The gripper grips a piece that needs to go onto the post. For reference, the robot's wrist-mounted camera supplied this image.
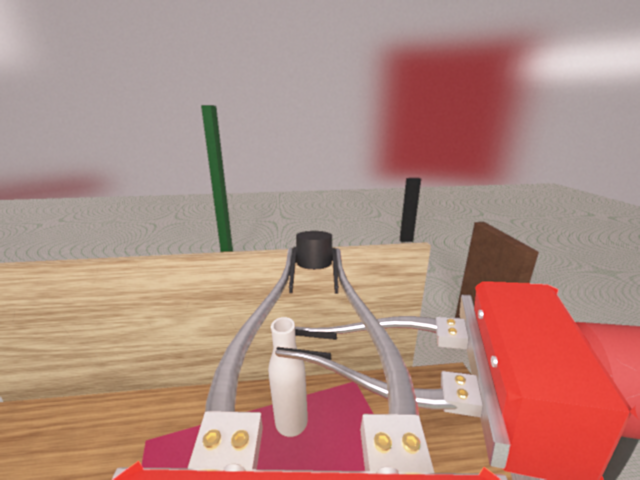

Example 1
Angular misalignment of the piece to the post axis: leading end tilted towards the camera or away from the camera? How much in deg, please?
Towards, 12.4°
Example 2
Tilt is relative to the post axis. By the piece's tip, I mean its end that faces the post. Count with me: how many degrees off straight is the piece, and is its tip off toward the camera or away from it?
12.4 degrees, toward the camera.
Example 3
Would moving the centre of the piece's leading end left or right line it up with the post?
Left
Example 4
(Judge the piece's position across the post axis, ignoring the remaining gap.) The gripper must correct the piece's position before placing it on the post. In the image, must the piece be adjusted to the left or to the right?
To the left
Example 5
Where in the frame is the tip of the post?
(282, 325)
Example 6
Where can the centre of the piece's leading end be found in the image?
(314, 263)
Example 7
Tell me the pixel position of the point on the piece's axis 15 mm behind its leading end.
(314, 238)
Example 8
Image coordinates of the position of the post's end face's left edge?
(271, 326)
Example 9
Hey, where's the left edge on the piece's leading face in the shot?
(296, 263)
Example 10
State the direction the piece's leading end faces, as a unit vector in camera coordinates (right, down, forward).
[0.00, 0.96, 0.26]
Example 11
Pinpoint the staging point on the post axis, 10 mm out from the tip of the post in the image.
(281, 313)
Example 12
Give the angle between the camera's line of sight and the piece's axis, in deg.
70.0°
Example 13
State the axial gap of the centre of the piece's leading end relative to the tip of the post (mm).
46.2 mm
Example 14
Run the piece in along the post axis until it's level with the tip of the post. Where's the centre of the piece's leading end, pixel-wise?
(315, 324)
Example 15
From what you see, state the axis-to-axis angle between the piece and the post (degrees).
12.6°
